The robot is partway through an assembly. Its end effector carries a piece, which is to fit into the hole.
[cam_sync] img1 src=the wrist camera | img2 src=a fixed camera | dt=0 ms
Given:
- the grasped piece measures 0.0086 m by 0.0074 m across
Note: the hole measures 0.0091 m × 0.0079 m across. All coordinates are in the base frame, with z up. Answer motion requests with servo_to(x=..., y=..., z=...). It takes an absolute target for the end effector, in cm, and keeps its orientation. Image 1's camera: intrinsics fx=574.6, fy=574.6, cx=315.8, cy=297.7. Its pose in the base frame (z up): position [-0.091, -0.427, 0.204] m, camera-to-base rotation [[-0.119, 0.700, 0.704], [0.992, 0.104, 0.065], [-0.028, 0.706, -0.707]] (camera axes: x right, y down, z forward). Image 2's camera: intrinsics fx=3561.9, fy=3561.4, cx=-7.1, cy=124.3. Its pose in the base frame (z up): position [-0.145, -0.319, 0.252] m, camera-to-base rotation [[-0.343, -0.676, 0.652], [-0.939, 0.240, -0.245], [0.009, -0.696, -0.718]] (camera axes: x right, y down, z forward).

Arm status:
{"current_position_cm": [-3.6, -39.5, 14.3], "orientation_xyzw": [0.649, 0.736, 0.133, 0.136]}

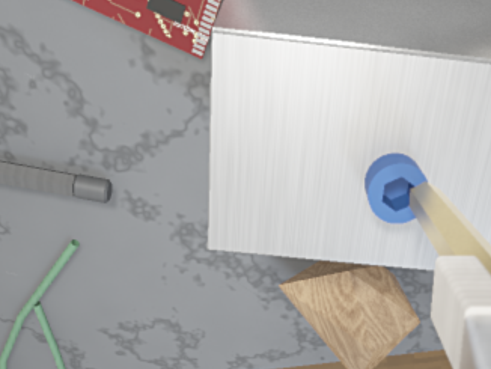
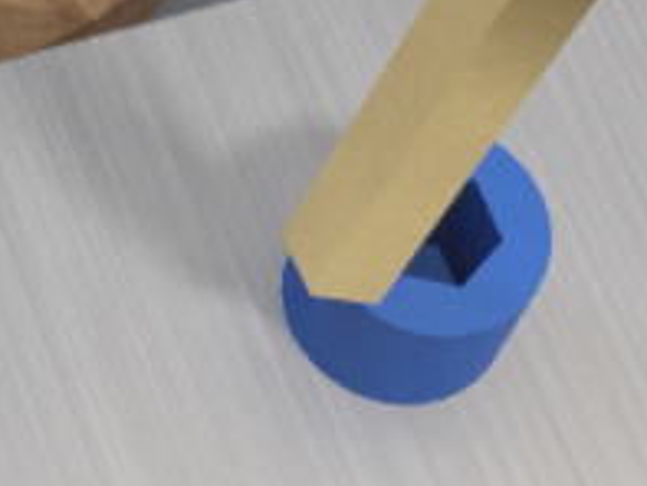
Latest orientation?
[0.649, 0.736, 0.133, 0.136]
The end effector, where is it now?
[-3.6, -39.5, 14.3]
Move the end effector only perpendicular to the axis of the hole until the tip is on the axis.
servo_to(x=-3.6, y=-40.1, z=14.3)
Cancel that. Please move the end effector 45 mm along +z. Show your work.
Now at [-3.6, -39.5, 14.3]
Move by [0.0, 0.0, 4.5]
x: -3.6 + 0.0 = -3.6
y: -39.5 + 0.0 = -39.5
z: 14.3 + 4.5 = 18.8
Final answer: servo_to(x=-3.6, y=-39.5, z=18.8)
